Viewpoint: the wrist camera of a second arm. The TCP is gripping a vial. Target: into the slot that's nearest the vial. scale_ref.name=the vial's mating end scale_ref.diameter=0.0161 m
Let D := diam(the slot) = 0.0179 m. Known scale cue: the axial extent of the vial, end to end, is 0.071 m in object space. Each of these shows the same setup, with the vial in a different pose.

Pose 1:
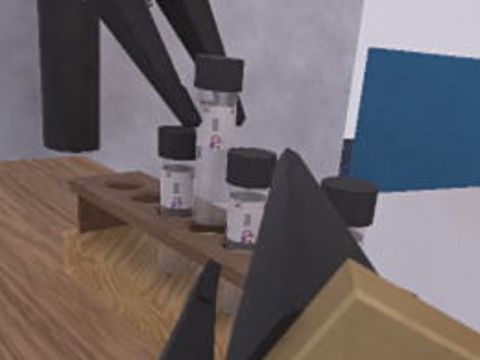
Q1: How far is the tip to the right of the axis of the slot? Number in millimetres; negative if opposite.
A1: 0.6

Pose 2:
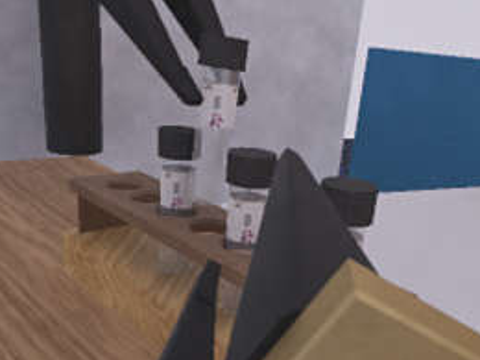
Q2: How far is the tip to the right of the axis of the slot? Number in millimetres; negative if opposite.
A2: -1.8

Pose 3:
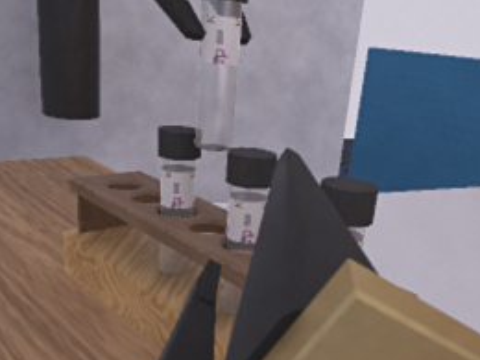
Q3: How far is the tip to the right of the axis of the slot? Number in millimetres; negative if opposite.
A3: 0.0

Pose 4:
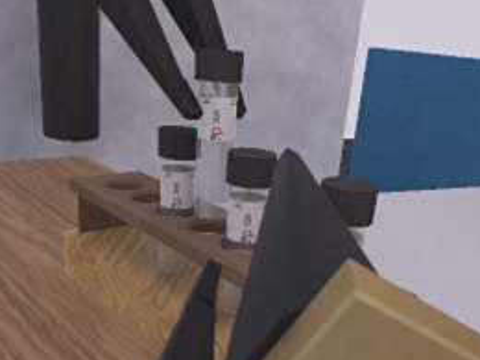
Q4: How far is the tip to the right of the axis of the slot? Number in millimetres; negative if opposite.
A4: 1.4

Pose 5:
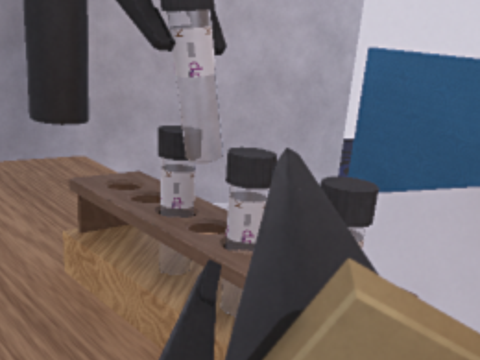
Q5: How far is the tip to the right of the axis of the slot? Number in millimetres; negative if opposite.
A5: -3.4

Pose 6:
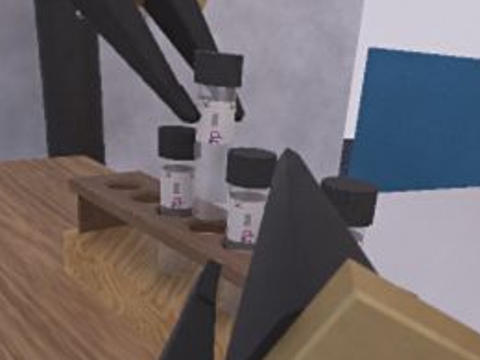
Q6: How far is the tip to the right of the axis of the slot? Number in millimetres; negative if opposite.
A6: 0.1

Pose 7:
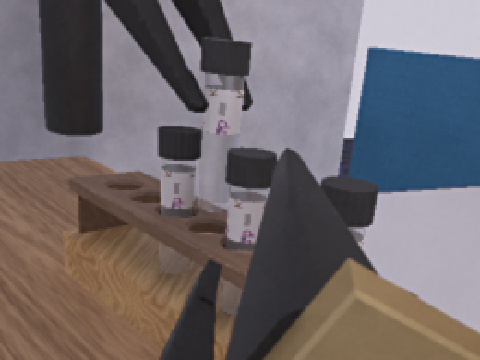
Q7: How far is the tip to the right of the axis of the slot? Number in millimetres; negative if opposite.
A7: 2.9

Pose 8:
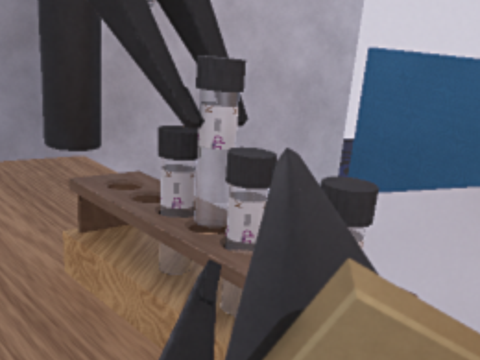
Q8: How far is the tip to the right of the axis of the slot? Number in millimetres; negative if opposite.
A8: 1.7
